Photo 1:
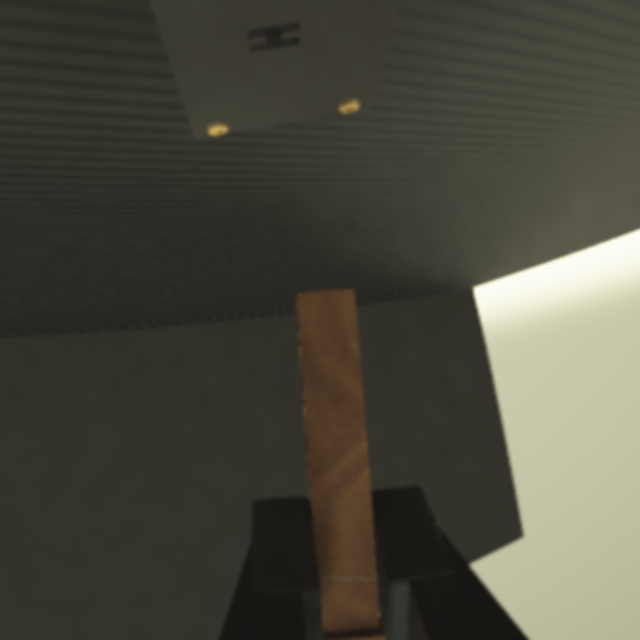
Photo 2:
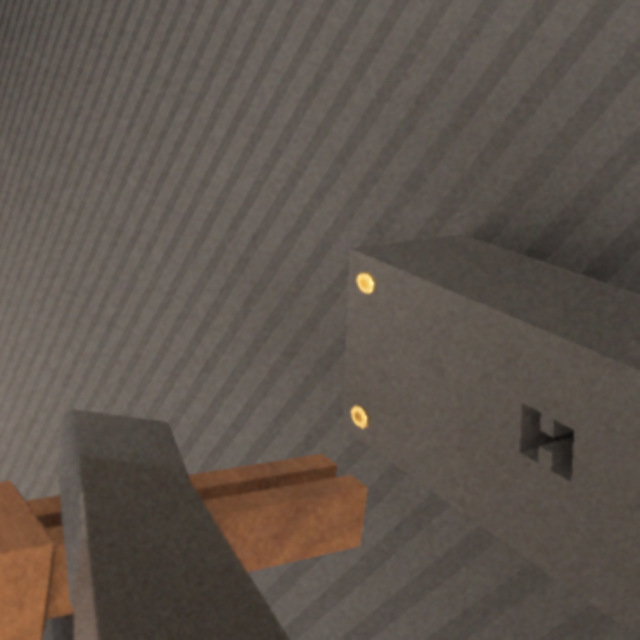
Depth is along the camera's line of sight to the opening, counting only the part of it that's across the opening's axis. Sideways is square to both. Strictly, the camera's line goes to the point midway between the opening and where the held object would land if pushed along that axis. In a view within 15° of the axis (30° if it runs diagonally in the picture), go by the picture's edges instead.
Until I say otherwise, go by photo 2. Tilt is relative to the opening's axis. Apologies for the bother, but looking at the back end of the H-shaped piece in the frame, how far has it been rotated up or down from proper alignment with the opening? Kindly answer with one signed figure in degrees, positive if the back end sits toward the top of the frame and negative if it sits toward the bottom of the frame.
+3°
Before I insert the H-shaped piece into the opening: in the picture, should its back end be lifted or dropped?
Dropped
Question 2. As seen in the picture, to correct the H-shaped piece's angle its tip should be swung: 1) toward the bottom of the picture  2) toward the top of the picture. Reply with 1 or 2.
2
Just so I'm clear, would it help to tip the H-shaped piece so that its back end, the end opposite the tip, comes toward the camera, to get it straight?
No
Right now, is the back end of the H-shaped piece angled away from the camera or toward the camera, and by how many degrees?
Toward the camera, 7 degrees
